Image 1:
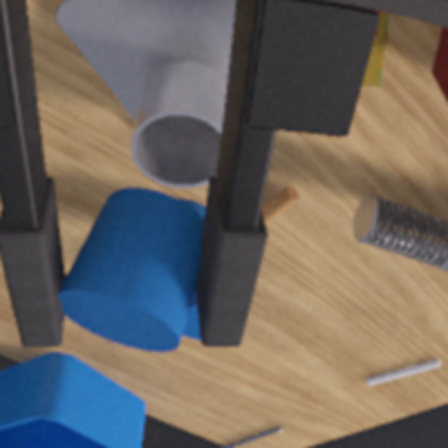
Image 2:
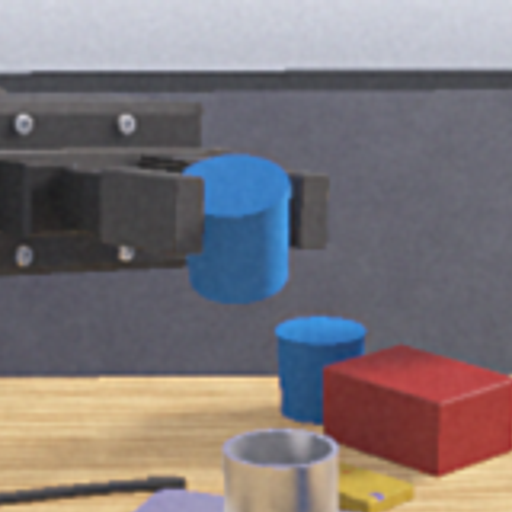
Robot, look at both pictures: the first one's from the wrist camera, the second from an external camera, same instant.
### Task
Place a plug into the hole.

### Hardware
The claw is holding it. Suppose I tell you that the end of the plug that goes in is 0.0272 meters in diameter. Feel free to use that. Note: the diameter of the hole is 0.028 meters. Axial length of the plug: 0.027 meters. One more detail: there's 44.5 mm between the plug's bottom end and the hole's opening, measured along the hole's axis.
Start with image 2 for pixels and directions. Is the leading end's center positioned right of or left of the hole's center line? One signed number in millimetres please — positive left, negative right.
11.0

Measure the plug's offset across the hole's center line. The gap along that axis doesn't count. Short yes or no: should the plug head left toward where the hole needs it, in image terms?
No

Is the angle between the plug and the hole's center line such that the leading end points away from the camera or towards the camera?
Away

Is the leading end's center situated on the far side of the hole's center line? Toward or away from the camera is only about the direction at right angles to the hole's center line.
Yes

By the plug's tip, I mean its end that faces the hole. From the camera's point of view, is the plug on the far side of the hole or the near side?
The far side
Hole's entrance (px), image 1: (181, 151)
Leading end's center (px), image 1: (156, 221)
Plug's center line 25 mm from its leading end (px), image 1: (120, 314)
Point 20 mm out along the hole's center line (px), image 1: (176, 194)
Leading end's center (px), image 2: (238, 276)
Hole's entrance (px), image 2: (280, 448)
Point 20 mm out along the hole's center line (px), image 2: (280, 376)
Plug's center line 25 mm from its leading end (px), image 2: (232, 192)
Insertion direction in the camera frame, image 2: [-0.01, 0.89, 0.46]
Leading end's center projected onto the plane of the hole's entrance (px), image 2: (239, 437)
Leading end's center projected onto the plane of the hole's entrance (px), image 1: (170, 115)
